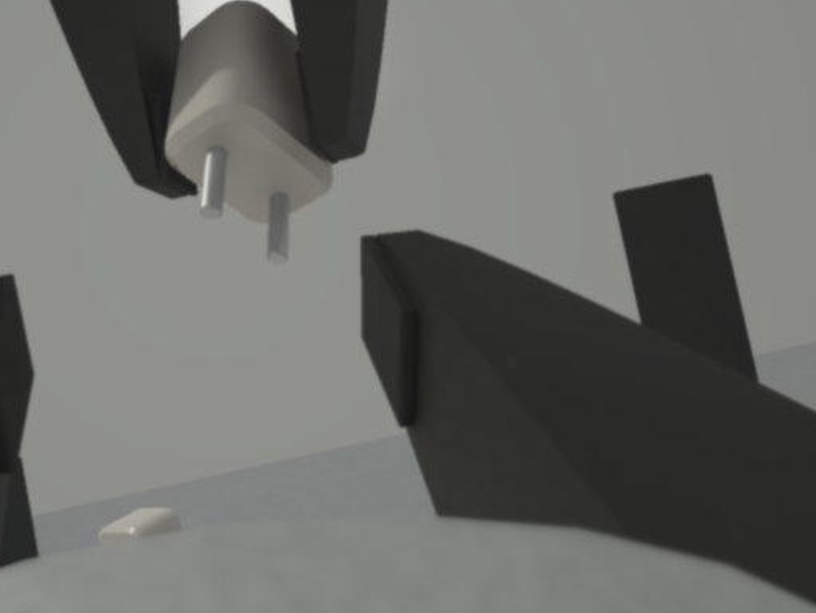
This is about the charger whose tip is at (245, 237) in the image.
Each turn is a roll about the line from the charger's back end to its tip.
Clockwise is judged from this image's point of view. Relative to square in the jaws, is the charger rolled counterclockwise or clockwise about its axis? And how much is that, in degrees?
23 degrees counterclockwise
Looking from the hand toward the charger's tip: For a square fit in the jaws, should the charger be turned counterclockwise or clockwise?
counterclockwise
